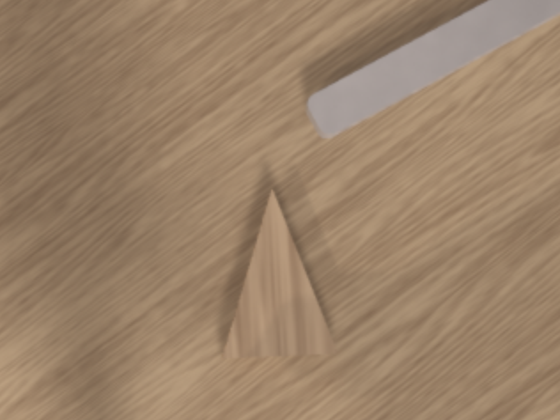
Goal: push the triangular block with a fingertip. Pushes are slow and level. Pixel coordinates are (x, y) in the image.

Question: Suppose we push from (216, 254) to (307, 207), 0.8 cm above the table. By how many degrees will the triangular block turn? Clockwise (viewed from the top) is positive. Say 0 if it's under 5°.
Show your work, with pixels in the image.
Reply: In the image, it goes mostly right.
The center of mass is at (276, 300).
The push's line passes above the center of mass.
Pushing right, above the center of mass, turns it clockwise.
Answer: 26
